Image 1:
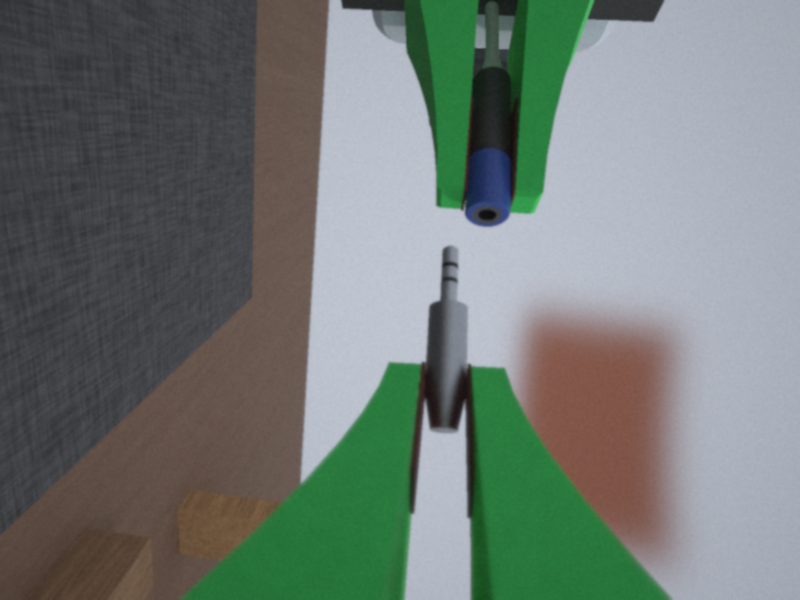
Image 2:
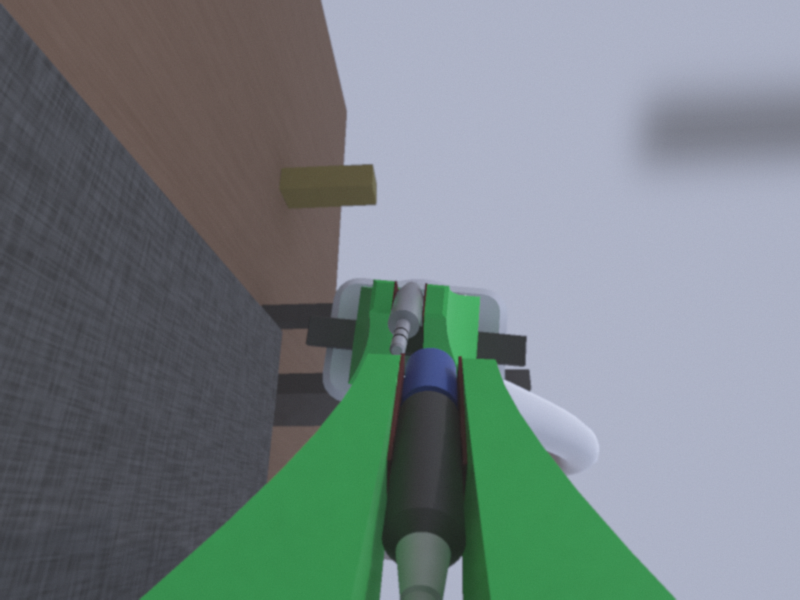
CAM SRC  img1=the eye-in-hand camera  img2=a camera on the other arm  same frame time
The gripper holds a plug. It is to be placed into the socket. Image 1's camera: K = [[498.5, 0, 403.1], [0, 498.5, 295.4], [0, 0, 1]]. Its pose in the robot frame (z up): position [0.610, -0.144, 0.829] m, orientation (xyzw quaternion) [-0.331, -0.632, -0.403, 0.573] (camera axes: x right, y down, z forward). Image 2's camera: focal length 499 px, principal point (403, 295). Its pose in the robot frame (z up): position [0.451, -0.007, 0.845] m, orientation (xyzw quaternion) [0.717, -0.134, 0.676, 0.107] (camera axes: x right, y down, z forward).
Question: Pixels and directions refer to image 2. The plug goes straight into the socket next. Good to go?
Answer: No. Shift the plug 7.5 mm right and 1.9 mm closer to the camera. Then slide it straight in.
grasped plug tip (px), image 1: (450, 248)
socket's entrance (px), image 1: (487, 214)
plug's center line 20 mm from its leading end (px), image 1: (447, 336)
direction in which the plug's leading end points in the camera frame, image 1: [0.07, -0.90, 0.43]
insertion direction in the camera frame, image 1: [0.10, -0.88, 0.46]
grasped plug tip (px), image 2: (396, 350)
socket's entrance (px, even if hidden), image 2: (430, 369)
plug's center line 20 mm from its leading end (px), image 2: (405, 314)
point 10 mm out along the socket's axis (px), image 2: (431, 348)
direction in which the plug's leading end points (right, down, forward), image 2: [-0.10, 0.36, -0.93]
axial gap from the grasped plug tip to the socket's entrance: 10.5 mm
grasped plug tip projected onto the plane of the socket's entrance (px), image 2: (392, 373)
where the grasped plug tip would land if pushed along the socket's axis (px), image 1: (453, 208)
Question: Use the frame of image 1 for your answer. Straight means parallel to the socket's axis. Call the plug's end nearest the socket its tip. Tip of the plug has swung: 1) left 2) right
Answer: 1
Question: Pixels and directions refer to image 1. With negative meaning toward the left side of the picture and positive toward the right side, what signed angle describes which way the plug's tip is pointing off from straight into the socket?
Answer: -2°
